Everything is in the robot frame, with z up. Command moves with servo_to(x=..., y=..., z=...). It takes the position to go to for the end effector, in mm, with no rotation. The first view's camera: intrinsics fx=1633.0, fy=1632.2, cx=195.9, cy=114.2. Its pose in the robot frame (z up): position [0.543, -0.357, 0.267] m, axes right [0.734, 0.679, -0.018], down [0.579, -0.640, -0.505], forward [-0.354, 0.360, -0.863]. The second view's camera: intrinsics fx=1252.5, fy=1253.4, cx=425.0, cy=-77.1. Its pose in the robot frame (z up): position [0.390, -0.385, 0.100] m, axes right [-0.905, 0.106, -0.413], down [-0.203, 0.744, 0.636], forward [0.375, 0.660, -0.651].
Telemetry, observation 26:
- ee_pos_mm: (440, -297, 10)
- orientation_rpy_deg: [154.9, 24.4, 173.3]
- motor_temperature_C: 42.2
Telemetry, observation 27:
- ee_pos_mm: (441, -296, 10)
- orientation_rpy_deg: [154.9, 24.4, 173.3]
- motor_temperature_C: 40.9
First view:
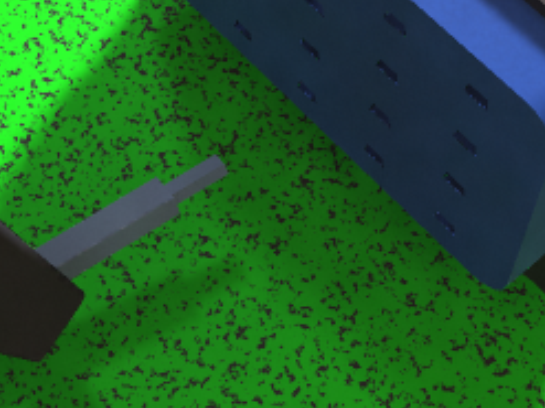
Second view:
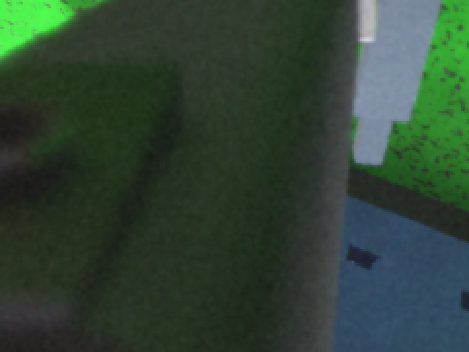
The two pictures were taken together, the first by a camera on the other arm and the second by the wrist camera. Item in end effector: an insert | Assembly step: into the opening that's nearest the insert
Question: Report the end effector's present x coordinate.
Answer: 441

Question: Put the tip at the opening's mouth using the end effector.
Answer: servo_to(x=444, y=-276, z=13)

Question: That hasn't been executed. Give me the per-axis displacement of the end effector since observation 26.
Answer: (1, 1, 0)

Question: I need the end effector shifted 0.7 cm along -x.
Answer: servo_to(x=434, y=-296, z=10)
